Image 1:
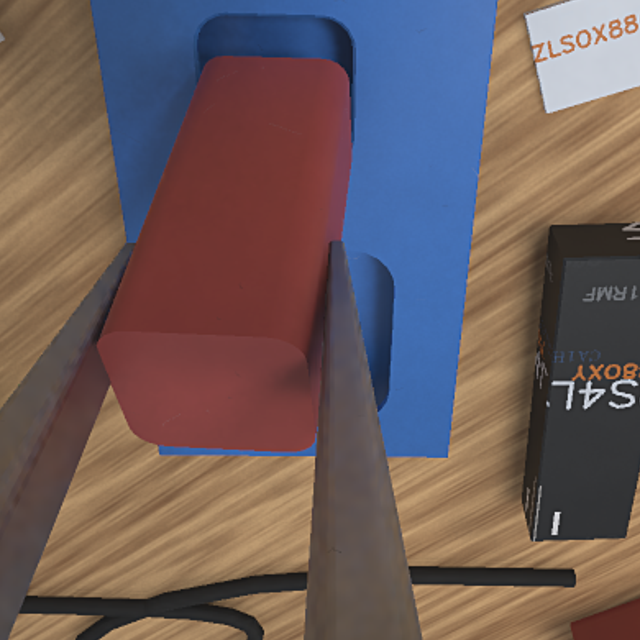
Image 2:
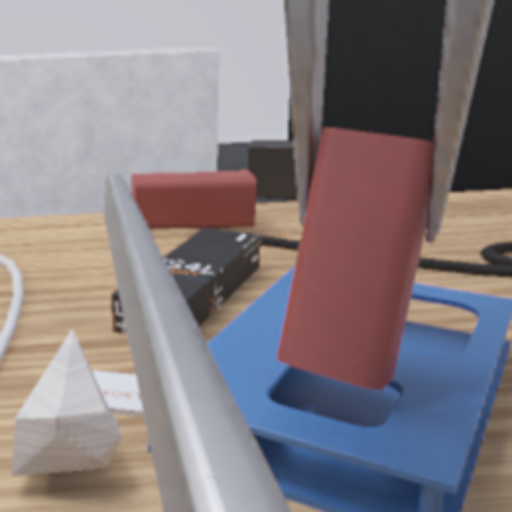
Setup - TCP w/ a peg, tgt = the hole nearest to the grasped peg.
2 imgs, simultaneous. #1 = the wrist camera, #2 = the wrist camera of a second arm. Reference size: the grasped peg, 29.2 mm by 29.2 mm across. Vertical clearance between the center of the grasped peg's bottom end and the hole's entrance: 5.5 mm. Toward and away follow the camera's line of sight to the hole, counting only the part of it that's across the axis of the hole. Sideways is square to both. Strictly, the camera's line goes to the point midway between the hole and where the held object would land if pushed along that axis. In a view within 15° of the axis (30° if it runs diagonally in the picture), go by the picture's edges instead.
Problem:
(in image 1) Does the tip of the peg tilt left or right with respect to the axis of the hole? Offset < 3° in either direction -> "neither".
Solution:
neither
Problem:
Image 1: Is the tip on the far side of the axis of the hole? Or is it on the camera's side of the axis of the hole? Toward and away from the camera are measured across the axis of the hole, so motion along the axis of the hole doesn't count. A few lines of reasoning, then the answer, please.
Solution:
Image 1: tip at (280, 119), hole at (276, 94)
Image 2: tip at (335, 367), hole at (334, 390)
Let g be the gap along the axis, d the offset away from image 1's camera, and s the offset to the right in image 1
s ≈ 2.0 mm
In image 1 it looks 4.8 mm out along the axis: 0.35 g + 0.94 d - 0.02 s = 4.8
In image 2 it looks 6.6 mm out along the axis: 0.89 g + 0.4 d + 0.22 s = 6.6
Solving: g = 5.5 mm, d = 3.1 mm
Answer: Far side
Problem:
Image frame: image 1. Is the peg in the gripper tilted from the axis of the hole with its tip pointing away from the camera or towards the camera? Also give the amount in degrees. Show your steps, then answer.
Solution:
Tip at (280, 119)
50 mm back along its center line: (235, 303)
If it were straight, that would be at (252, 241)
The difference has a component of 70.6 px away from the camera
At about 5.35 px/mm, that's 70.6 / 5.35 = 13.2 mm
Its rear end leans asin(13.2 / 50) = 15° that way, so its tip points towards the camera
Answer: 15° towards
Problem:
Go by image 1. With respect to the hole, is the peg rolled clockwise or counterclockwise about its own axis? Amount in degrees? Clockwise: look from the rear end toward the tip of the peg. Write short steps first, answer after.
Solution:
Across its tip, its midline runs from (209, 117) to (350, 122)
Matched to the hole, that would run from (209, 115) to (350, 123)
So it's rolled about 2° counterclockwise
Answer: 2° counterclockwise
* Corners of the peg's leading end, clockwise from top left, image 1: (198, 55), (348, 59), (352, 177), (220, 172)
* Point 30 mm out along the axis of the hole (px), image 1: (261, 151)
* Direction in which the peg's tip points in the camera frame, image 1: [0.06, -0.72, 0.69]
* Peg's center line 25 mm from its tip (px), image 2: (352, 284)
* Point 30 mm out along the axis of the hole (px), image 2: (340, 293)
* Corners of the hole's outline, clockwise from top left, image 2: (297, 357), (405, 382), (380, 431), (261, 399)
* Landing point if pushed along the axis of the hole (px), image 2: (334, 384)
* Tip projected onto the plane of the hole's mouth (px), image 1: (282, 110)
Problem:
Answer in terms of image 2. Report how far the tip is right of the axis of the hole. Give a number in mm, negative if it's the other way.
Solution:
-0.3
